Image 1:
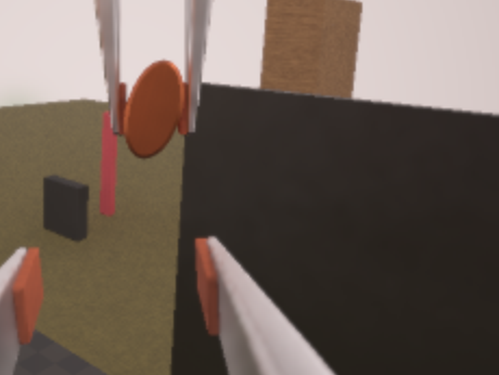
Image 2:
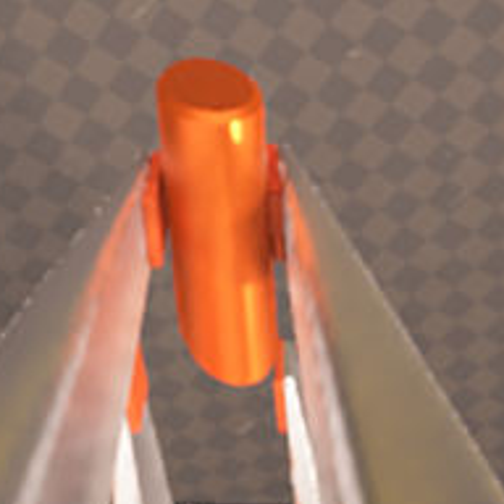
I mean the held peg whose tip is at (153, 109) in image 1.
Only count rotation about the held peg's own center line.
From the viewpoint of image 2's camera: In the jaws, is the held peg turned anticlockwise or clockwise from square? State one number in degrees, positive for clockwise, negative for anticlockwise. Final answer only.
-16
